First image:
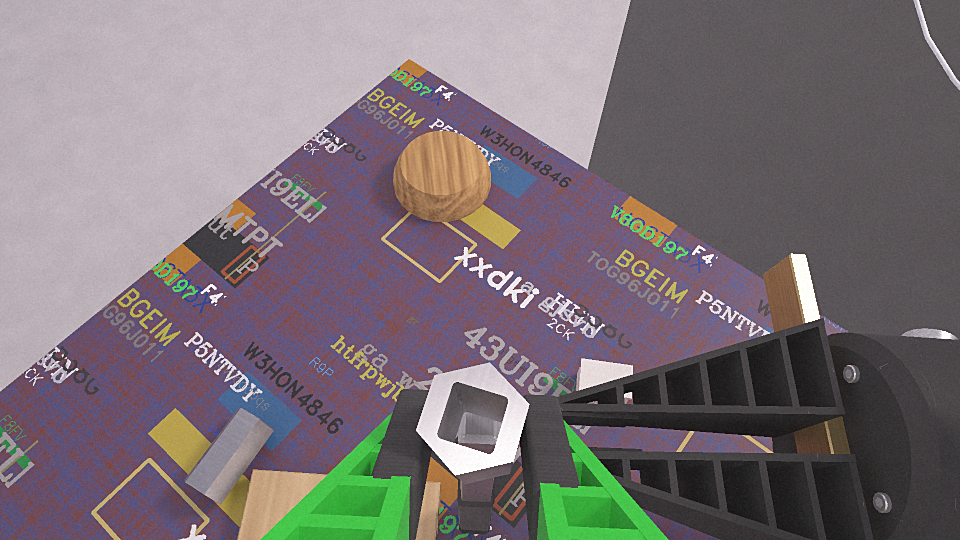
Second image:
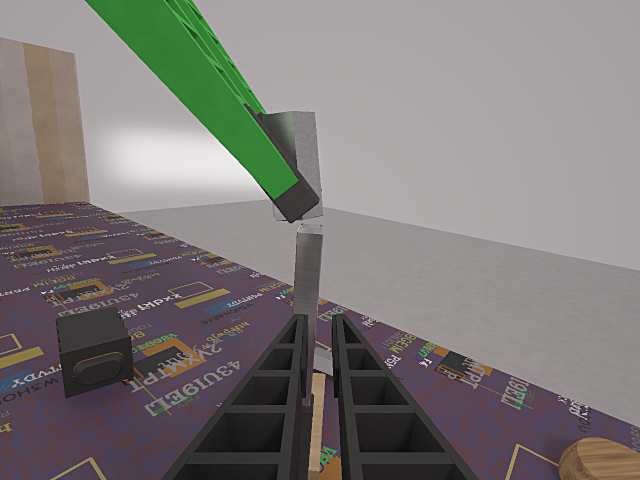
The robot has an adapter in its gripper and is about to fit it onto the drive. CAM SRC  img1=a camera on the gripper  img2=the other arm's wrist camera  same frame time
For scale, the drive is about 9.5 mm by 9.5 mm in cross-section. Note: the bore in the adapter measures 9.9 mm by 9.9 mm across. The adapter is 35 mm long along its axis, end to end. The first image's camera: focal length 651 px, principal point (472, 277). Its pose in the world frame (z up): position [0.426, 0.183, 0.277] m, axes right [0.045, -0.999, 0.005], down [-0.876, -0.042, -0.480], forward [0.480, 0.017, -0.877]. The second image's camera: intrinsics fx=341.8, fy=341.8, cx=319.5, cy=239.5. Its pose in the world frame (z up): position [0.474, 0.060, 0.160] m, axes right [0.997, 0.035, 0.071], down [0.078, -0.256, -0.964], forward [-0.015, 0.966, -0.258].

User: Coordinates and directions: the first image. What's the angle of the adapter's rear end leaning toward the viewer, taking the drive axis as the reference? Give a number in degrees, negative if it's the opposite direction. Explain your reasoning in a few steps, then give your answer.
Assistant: If it were straight, the adapter would be seen about 15° from end-on
It's seen about 6° from end-on
Its rear end leans 15 - 6 = 9° toward the viewer, so its bottom points away from the viewer
Answer: 9
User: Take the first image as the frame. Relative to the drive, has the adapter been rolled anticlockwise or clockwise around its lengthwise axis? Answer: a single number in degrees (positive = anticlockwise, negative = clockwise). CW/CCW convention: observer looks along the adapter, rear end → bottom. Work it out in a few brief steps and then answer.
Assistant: Across its bottom, its midline runs from (442, 427) to (516, 451)
Matched to the drive, that would run from (440, 438) to (517, 441)
So it's rolled about 15° clockwise
Answer: -15
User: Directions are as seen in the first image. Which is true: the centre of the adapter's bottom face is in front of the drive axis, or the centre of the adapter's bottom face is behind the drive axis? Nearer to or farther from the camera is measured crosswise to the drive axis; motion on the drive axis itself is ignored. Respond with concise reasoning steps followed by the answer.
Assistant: The first image: bottom at (478, 439), drive at (479, 420)
The second image: bottom at (297, 216), drive at (311, 226)
Let g be the gap along the axis, d the offset away from the first image's camera, and s the offset to the right in the first image
s ≈ 0.0 mm
In the first image it looks -4.0 mm out along the axis: 0.28 g + 0.96 d = -4.0
In the second image it looks 3.2 mm out along the axis: 0.98 g - 0.01 d - 0.22 s = 3.2
Solving: g = 3.2 mm, d = -5.1 mm
Answer: In front
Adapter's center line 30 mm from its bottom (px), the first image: (474, 421)
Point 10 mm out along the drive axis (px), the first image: (480, 407)
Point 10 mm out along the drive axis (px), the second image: (312, 199)
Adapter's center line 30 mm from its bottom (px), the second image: (289, 131)
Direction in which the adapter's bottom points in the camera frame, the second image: [0.08, 0.97, 0.22]
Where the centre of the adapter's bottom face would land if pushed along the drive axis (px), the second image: (297, 225)
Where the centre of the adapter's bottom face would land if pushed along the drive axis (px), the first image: (478, 443)
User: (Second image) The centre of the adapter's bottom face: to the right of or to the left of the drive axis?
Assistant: Left
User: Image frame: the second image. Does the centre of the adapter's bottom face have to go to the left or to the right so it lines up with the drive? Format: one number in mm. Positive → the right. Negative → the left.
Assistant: 5.1
